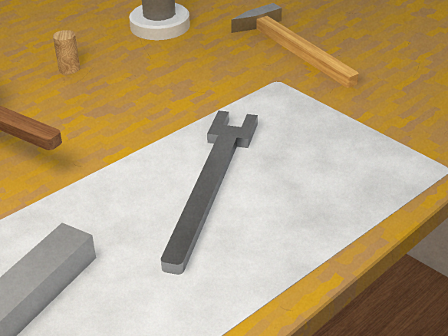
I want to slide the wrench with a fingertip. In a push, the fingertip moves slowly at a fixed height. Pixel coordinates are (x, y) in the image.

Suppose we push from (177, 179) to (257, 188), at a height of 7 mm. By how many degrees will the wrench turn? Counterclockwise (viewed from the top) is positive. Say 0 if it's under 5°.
31
